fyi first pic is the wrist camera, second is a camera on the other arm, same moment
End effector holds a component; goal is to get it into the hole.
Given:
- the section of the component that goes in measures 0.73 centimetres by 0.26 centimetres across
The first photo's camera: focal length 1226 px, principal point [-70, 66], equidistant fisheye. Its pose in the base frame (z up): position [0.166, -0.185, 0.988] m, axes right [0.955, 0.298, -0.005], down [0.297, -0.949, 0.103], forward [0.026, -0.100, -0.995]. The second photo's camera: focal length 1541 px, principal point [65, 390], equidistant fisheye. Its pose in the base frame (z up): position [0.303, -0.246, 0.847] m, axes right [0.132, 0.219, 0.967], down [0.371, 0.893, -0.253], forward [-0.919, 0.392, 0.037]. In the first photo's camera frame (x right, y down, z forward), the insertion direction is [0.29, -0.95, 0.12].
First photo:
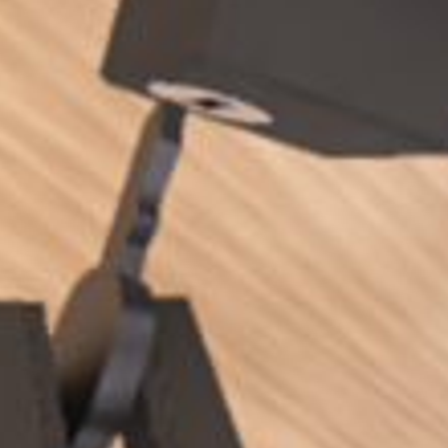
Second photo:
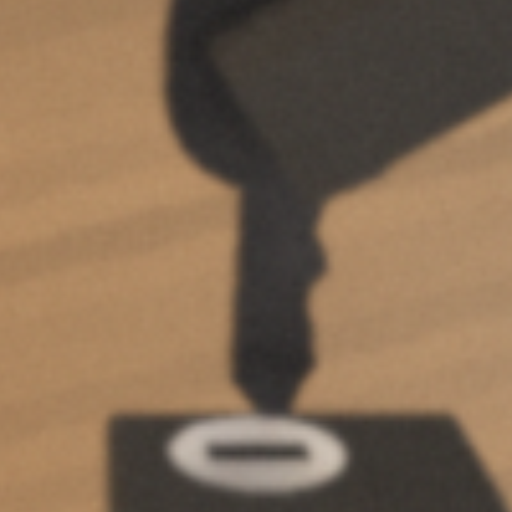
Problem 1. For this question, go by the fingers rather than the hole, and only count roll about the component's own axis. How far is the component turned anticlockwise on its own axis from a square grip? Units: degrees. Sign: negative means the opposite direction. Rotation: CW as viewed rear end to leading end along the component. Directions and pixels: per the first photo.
-9

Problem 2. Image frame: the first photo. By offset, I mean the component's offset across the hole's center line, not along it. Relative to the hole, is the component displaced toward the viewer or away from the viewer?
Toward the viewer

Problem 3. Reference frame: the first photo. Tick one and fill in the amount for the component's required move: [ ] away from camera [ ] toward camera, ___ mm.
Away from camera, 3.2 mm

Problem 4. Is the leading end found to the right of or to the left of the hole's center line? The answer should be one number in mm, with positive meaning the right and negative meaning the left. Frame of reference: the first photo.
-3.6

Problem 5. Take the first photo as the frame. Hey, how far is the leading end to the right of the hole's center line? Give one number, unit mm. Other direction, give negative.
-3.6

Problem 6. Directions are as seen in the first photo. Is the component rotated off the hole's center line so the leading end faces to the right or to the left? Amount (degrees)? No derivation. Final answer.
Right, 1°

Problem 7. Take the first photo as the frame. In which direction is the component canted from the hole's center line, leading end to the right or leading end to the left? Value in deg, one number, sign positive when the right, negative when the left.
1

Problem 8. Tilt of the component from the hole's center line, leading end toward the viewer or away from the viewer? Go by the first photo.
Away

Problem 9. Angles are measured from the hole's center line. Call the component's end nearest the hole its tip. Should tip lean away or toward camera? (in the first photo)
toward
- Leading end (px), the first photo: [173, 101]
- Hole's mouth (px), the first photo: [209, 103]
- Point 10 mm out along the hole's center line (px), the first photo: [183, 195]
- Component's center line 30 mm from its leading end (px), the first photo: [82, 385]
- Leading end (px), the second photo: [272, 413]
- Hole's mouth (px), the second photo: [257, 452]
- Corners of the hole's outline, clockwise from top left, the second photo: [204, 443], [306, 443], [312, 460], [207, 461]
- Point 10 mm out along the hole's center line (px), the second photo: [264, 329]
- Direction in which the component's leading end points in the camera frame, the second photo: [-0.02, 0.94, 0.34]
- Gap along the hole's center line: 1.3 mm
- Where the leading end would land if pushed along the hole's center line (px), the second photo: [271, 428]
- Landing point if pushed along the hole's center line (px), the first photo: [176, 89]
